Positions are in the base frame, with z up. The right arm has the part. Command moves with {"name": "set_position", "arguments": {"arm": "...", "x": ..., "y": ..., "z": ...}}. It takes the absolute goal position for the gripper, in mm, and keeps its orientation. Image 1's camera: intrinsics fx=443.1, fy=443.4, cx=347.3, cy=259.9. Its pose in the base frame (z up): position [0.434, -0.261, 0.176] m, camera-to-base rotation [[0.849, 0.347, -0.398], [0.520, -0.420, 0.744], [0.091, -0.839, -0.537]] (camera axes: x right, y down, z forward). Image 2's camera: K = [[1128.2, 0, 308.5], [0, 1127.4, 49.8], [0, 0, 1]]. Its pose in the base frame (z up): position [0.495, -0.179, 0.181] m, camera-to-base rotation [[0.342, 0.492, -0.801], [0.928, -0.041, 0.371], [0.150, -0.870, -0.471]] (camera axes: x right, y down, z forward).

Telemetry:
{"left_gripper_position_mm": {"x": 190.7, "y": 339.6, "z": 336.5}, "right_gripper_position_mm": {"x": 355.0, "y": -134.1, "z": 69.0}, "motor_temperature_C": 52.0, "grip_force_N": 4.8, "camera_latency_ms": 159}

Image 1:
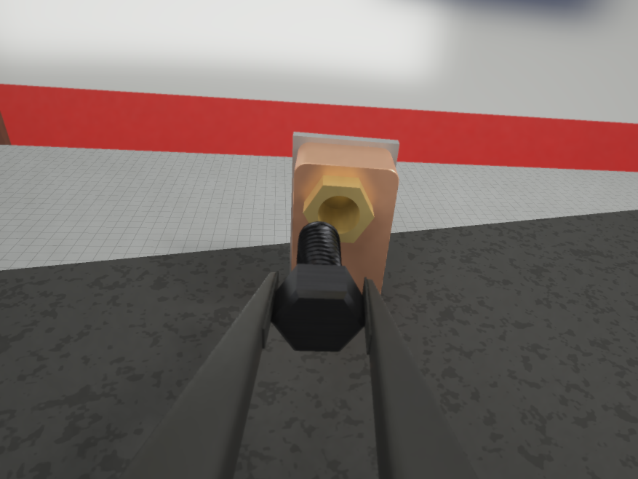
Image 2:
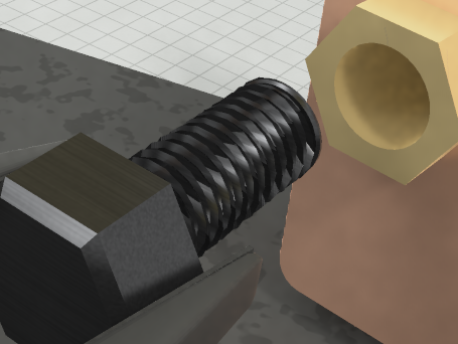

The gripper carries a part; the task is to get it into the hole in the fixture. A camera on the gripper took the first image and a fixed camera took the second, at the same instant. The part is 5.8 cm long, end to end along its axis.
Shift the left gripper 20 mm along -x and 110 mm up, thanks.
{"name": "set_position", "arguments": {"arm": "left", "x": 170.7, "y": 339.6, "z": 446.5}}

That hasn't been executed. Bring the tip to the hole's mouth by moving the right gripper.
{"name": "set_position", "arguments": {"arm": "right", "x": 352.7, "y": -113.5, "z": 72.3}}
